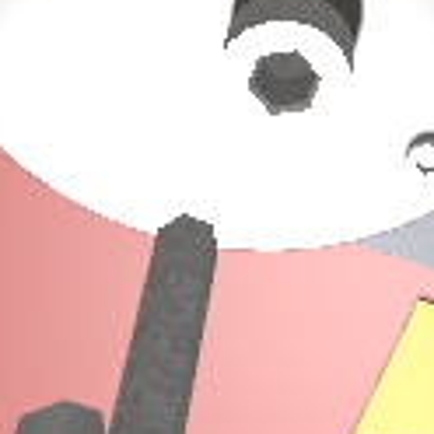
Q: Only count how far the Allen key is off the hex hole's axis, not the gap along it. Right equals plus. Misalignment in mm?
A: -7 mm
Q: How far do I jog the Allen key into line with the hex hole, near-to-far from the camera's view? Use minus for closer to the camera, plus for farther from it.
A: -5 mm
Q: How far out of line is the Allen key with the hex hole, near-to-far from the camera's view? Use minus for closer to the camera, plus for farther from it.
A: +5 mm
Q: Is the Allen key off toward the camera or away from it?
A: away
